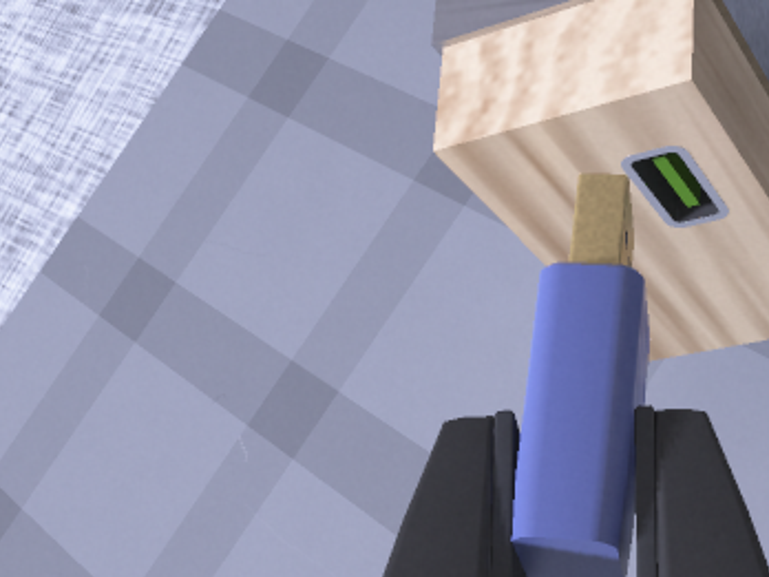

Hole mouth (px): (676, 188)
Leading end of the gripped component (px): (607, 206)
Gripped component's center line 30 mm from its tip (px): (579, 482)
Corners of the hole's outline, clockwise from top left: (628, 162), (676, 150), (721, 213), (676, 223)
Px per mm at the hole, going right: 9.0
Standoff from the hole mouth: 8.8 mm
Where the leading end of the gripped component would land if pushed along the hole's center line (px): (611, 133)
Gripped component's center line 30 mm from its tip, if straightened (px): (594, 479)
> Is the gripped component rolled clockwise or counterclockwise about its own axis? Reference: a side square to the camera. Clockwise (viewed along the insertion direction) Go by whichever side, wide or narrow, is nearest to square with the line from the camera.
Counterclockwise
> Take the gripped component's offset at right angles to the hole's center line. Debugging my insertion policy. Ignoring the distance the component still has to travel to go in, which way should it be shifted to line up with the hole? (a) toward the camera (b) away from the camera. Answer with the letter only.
b
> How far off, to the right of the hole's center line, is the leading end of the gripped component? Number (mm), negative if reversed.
-7.2
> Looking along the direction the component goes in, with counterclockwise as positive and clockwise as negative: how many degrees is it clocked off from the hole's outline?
-22°
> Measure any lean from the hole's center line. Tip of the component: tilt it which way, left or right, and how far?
3° to the left
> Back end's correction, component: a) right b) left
a
